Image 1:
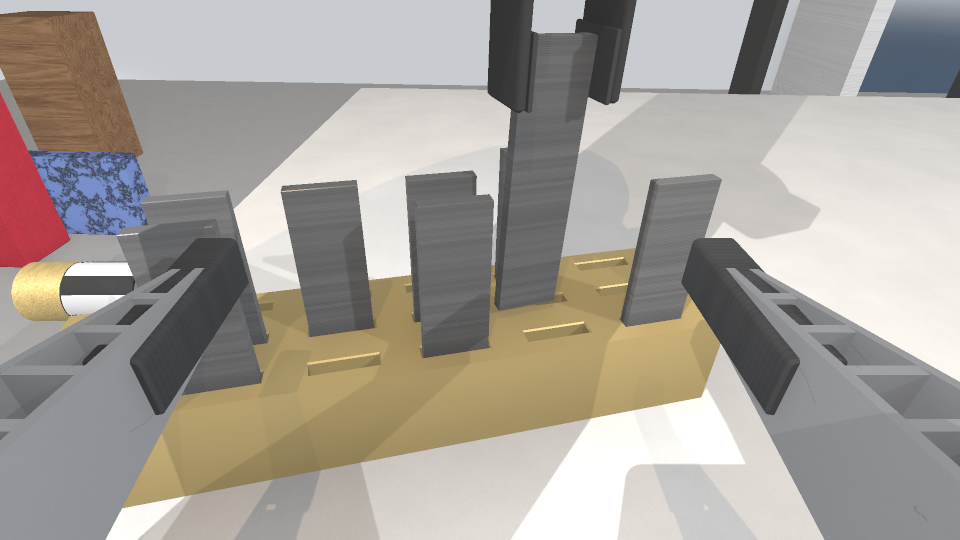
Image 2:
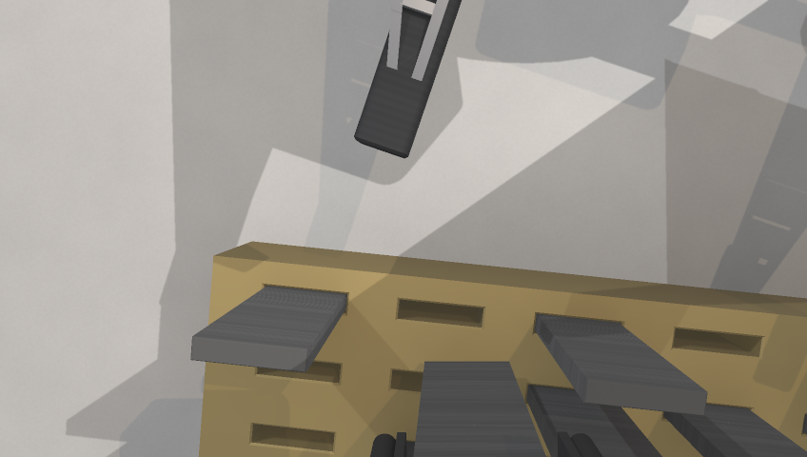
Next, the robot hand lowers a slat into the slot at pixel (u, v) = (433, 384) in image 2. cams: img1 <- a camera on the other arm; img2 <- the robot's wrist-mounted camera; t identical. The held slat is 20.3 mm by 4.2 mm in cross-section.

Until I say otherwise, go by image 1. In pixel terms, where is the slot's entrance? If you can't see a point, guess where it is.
(537, 300)
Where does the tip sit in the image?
(524, 302)
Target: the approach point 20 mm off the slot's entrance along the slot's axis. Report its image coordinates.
(542, 251)
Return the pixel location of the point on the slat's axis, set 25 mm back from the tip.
(532, 238)
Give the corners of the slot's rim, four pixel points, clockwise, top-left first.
(507, 300), (562, 292), (568, 300), (511, 308)
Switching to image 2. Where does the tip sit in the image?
(466, 369)
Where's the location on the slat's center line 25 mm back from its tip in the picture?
(471, 402)
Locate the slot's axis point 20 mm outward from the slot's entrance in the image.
(433, 413)
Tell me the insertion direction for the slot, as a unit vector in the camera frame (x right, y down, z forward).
[0.04, -0.08, 1.00]
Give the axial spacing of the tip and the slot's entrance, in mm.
4.4
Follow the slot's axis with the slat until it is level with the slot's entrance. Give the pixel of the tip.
(465, 364)
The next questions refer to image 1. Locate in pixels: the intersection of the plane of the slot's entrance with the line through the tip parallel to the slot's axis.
(523, 313)
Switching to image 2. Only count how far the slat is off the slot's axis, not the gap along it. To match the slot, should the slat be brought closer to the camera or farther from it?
Farther
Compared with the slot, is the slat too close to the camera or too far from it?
Too close
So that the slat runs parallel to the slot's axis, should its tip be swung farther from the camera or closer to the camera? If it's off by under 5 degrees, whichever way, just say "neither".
neither
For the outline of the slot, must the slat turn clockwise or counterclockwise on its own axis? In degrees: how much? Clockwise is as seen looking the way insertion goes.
7 degrees clockwise
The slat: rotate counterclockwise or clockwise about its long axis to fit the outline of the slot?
clockwise
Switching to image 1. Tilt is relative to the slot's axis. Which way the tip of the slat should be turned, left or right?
It should be turned to the right.
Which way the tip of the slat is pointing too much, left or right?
It points too much to the left.
